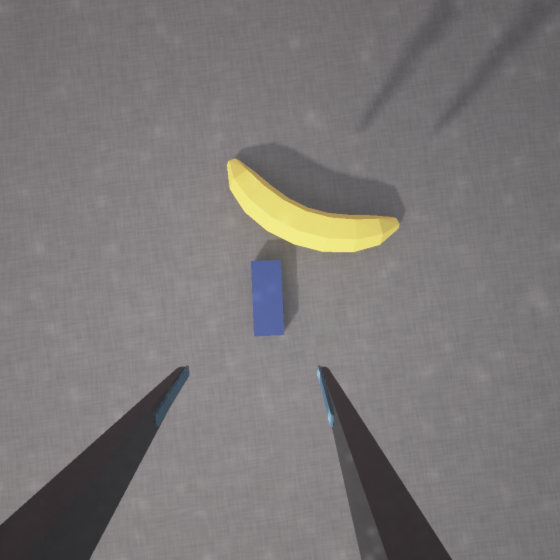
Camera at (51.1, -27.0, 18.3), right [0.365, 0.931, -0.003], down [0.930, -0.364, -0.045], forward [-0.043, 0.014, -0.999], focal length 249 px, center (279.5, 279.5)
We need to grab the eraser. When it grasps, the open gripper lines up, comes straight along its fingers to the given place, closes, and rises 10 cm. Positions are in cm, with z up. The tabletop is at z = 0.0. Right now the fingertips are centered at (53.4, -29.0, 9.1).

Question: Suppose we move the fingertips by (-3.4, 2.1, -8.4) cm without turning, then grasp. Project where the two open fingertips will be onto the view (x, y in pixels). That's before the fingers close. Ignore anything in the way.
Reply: (243, 276) and (310, 276)

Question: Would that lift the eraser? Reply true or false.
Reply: true

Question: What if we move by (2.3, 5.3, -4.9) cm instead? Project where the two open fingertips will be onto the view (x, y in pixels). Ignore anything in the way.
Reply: (324, 346) and (408, 346)

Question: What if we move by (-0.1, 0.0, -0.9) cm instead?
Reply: (195, 362) and (312, 362)

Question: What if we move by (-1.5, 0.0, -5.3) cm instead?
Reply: (214, 317) and (294, 317)

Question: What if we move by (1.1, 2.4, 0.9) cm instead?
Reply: (258, 385) and (401, 385)
